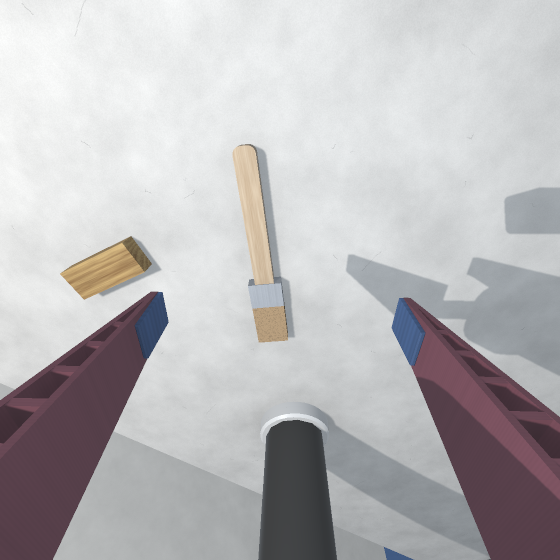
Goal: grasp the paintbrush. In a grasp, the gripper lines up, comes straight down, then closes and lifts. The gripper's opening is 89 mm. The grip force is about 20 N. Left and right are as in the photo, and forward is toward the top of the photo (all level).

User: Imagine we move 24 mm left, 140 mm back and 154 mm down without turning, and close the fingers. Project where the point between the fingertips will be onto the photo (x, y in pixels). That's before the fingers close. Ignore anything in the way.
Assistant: (259, 333)

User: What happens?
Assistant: It's held firmly, and lifts cleanly.

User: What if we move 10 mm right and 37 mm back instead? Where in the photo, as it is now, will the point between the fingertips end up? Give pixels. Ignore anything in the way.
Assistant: (303, 378)

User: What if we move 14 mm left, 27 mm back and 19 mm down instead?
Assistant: (253, 332)

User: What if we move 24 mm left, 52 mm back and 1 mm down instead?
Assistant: (229, 396)

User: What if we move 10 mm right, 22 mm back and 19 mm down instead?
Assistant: (302, 324)

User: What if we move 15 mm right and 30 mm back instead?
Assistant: (313, 365)

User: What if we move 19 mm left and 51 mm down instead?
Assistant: (247, 254)

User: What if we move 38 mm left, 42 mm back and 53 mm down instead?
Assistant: (219, 316)

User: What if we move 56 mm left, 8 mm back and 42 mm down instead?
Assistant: (174, 275)
